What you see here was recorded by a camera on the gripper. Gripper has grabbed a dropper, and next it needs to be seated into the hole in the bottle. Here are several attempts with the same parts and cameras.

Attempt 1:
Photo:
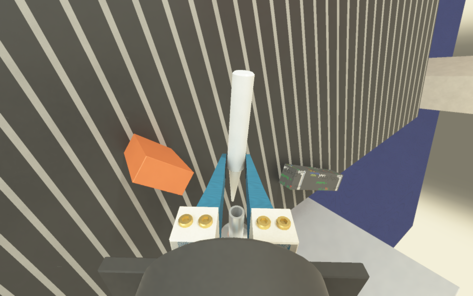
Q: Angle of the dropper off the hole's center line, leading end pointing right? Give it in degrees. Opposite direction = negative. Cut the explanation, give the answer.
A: -3.0
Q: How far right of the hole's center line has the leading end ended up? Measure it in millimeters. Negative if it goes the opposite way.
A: -4.0
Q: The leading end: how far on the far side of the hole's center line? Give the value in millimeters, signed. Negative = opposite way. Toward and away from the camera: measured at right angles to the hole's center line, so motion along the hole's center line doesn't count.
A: -3.2
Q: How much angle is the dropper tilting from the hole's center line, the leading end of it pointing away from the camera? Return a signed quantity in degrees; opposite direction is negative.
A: -5.4
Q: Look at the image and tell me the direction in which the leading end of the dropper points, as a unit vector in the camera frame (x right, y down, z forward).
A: [-0.07, 0.86, 0.51]
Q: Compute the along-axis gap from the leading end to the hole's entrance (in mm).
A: 20.1

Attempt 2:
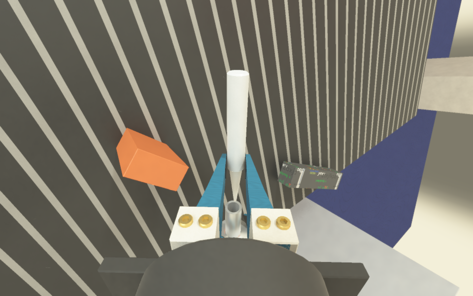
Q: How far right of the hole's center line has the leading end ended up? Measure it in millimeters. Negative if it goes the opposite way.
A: 1.2
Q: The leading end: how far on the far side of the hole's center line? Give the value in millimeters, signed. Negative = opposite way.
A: 1.0
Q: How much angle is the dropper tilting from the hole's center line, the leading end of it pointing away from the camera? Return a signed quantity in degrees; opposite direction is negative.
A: -4.6
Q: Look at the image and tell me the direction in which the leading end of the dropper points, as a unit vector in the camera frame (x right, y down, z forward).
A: [-0.02, 0.86, 0.52]
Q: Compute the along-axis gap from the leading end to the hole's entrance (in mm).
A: 7.6

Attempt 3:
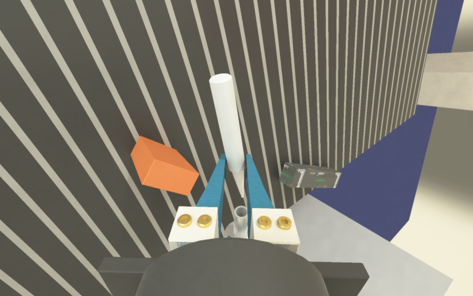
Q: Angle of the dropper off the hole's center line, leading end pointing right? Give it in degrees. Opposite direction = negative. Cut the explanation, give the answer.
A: 9.1
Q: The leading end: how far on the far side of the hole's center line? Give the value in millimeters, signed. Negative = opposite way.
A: -5.2
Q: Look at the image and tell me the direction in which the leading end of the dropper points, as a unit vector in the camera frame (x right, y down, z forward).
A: [0.14, 0.79, 0.60]
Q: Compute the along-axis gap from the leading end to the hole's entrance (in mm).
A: 29.8

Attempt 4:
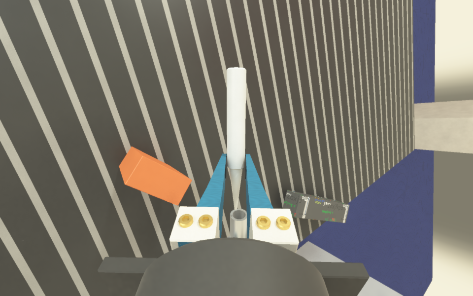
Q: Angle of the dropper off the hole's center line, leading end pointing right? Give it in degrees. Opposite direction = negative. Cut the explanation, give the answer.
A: 0.6
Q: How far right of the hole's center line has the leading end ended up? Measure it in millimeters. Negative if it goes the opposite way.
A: -2.8
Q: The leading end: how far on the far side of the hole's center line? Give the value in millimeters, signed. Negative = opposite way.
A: -2.5
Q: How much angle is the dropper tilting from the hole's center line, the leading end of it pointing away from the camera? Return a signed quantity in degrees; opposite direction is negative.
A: -9.7
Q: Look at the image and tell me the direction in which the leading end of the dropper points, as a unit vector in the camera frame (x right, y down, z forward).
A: [-0.01, 0.97, 0.24]
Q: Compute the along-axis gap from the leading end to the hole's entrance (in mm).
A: 7.8

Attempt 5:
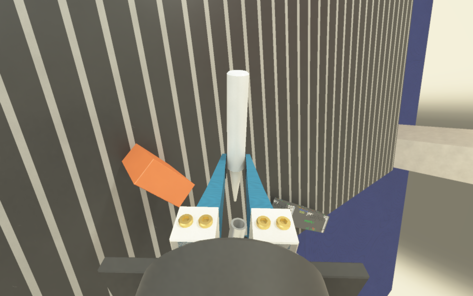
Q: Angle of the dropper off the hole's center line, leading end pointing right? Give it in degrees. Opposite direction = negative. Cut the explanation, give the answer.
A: 6.4
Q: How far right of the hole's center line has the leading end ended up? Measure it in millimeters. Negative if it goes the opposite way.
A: -7.2
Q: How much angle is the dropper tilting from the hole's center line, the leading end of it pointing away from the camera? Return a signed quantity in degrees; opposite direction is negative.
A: 7.9
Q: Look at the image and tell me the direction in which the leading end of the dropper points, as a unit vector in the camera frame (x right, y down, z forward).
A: [-0.02, 0.86, 0.52]
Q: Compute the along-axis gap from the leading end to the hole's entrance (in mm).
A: 25.4

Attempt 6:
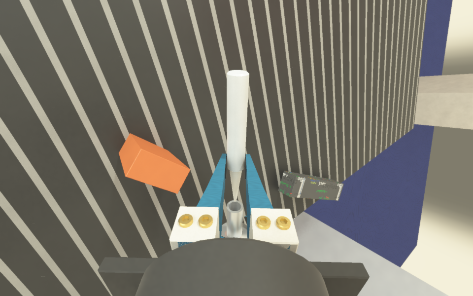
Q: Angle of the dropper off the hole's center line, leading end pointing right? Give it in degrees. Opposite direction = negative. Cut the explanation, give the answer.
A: 0.0
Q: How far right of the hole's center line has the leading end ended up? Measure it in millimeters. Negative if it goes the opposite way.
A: 0.0
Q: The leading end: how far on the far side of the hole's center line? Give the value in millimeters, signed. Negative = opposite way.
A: 0.0
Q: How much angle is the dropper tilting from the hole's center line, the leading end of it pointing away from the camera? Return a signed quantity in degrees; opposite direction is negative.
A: 0.0
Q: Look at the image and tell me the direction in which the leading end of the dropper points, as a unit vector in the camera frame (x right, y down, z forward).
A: [-0.02, 0.86, 0.52]
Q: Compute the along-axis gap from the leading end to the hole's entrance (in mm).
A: 7.1

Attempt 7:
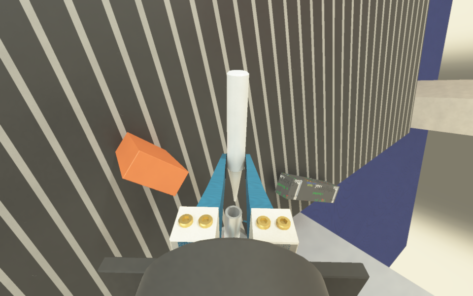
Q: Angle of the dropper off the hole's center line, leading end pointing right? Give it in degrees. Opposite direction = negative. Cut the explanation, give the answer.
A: 2.1
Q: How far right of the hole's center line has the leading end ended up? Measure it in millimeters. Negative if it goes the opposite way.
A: 0.5
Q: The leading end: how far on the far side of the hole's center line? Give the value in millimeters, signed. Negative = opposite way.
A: 4.2
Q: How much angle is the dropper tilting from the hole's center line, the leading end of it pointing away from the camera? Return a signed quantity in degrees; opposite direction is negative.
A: -0.7
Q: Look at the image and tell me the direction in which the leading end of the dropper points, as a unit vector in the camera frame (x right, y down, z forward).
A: [-0.02, 0.86, 0.52]
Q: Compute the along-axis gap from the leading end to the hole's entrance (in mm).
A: 9.8

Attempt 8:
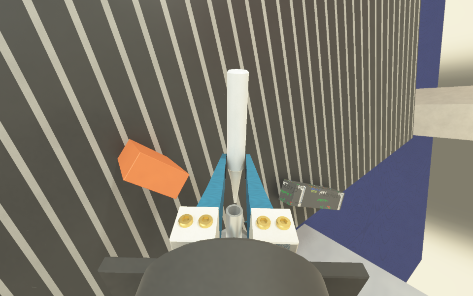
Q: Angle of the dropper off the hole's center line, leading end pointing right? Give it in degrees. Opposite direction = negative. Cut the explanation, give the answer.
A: 0.0
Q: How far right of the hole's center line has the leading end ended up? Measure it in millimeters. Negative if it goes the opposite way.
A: 0.4
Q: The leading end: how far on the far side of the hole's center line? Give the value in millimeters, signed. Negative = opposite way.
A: 1.8
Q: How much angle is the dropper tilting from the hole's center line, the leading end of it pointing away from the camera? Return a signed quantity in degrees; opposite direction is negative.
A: 0.0
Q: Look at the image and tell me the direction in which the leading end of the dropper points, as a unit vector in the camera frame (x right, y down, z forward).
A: [-0.02, 0.88, 0.47]
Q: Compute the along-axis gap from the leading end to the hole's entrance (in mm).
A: 7.6
